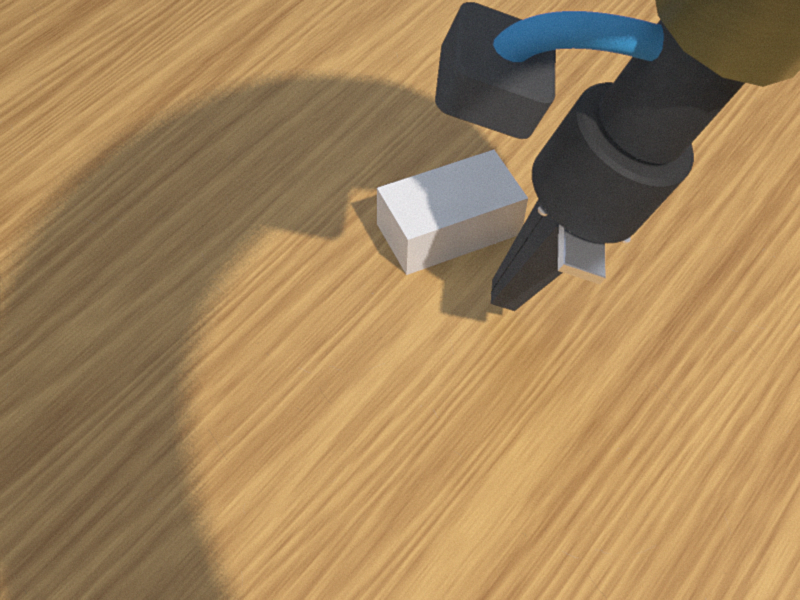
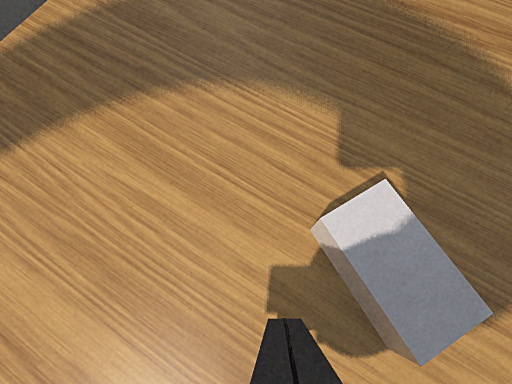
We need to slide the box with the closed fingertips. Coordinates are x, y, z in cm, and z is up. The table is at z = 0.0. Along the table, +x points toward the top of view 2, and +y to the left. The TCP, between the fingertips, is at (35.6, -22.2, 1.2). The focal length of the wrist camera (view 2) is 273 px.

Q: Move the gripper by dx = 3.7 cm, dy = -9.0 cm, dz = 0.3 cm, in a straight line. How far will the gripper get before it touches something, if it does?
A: About 3.1 cm

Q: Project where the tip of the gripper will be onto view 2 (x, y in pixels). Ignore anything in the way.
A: (462, 251)

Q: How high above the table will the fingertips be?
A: 1.5 cm
